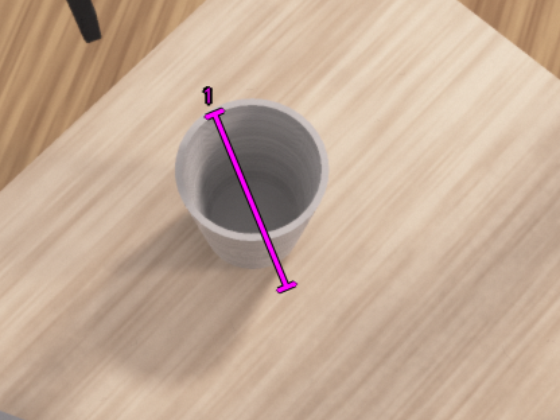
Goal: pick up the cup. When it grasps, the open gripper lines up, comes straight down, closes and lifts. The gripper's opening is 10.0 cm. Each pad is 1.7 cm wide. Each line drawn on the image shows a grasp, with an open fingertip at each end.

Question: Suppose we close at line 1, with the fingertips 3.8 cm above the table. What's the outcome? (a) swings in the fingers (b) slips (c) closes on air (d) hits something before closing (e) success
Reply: e
